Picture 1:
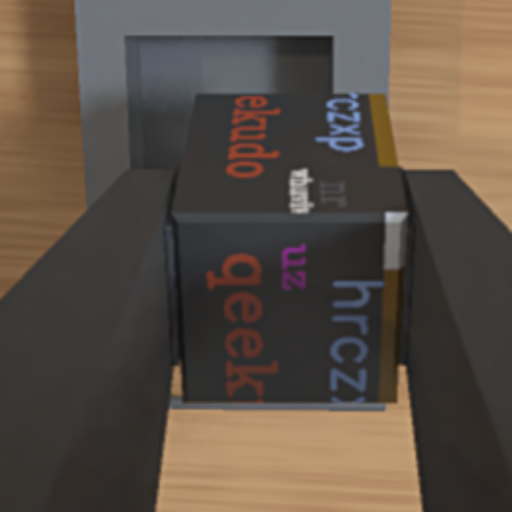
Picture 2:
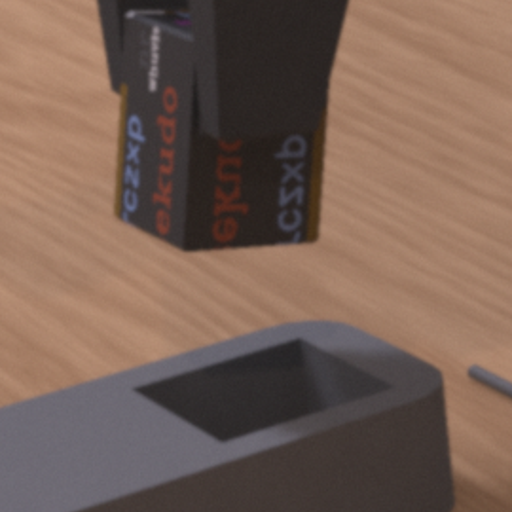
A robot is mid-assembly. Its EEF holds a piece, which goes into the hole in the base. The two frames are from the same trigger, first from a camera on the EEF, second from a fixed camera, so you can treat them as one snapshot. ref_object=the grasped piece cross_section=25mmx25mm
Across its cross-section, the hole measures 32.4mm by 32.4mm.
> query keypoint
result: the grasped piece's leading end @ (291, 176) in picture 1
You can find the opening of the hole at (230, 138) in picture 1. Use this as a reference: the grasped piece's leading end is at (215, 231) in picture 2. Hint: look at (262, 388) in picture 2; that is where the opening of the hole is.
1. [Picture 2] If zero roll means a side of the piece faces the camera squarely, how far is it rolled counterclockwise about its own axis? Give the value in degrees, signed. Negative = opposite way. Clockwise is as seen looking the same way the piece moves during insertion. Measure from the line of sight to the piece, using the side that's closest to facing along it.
29
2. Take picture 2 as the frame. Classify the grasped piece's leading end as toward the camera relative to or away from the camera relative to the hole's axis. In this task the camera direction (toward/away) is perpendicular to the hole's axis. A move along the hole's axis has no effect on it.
Away
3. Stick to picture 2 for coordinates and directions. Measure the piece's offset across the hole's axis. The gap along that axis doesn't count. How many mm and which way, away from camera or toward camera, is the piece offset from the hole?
8 mm away from the camera.
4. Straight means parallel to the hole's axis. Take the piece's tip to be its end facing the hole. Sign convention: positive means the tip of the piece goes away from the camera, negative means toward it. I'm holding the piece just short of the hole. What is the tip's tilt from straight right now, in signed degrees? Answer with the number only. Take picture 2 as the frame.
-5
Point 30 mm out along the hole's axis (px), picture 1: (218, 188)
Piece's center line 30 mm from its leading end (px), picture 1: (289, 290)
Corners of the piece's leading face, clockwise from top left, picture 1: (202, 96), (379, 96), (373, 251), (208, 251)
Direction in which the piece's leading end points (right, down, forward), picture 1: [0.00, -0.48, 0.88]
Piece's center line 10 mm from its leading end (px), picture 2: (219, 173)
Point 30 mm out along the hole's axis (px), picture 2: (243, 219)
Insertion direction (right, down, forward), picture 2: [0.05, 0.95, 0.30]
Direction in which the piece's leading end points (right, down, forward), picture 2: [-0.10, 0.98, 0.19]
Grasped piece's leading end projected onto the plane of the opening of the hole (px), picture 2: (232, 373)
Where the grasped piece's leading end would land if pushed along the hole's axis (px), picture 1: (291, 135)
